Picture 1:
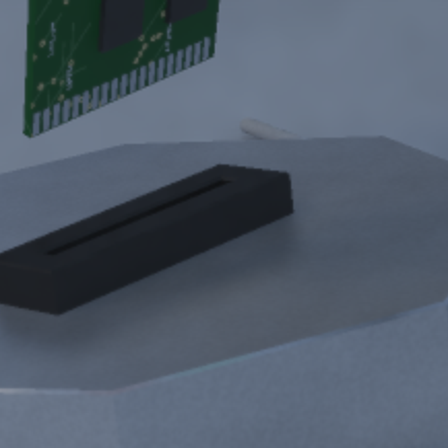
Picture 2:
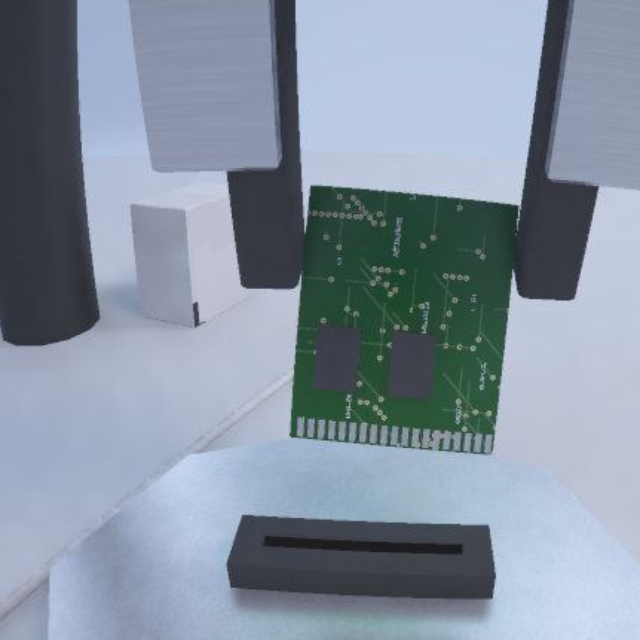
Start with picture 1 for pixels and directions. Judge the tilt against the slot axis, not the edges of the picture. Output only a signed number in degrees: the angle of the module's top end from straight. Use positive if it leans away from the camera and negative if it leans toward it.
-17
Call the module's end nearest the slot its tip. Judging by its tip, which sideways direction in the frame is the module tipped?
Left
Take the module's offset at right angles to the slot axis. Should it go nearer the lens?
No
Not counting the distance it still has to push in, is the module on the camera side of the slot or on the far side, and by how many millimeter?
On the camera side, 7 mm.
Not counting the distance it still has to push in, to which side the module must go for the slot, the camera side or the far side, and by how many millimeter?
To the far side, 7 mm.
